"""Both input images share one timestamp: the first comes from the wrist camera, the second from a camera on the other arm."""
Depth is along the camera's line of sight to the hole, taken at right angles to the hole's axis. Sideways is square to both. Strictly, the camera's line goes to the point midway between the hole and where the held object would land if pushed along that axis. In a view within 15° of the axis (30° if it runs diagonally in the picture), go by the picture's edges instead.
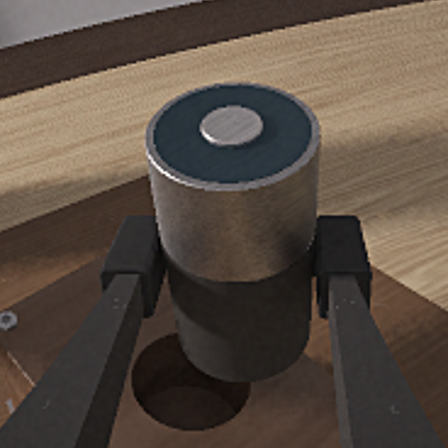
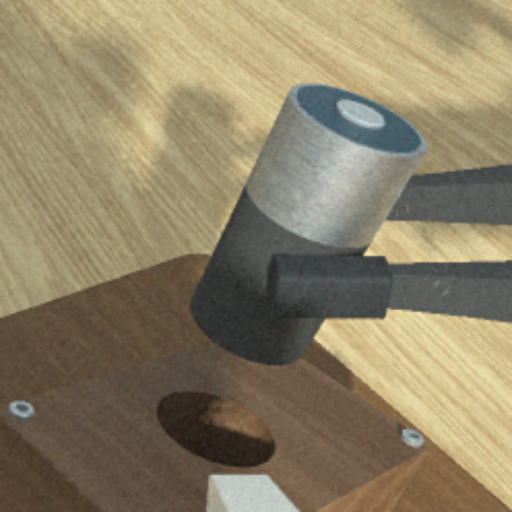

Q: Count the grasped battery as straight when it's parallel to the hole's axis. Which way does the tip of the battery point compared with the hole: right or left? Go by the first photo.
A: Right
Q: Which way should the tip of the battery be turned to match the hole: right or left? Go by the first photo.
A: Left
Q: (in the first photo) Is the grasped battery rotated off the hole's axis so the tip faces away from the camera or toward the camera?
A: Away
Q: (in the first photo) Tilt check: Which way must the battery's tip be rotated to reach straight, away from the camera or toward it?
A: The tip must be rotated 3° toward the camera.
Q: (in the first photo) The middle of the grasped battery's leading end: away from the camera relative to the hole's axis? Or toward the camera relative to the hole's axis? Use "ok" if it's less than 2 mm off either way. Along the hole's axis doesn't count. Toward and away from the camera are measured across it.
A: ok
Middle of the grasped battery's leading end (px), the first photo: x=244, y=327
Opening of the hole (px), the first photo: x=191, y=379
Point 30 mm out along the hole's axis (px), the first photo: x=195, y=310
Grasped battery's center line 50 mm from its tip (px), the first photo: x=234, y=174
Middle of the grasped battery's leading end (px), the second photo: x=247, y=324
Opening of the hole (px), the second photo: x=215, y=427
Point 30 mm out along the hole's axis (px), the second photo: x=256, y=333
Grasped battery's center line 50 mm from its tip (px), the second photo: x=335, y=160
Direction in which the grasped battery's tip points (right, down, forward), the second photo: [-0.27, 0.73, 0.62]
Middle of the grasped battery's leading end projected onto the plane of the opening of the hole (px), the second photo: x=214, y=403
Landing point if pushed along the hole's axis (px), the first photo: x=235, y=385
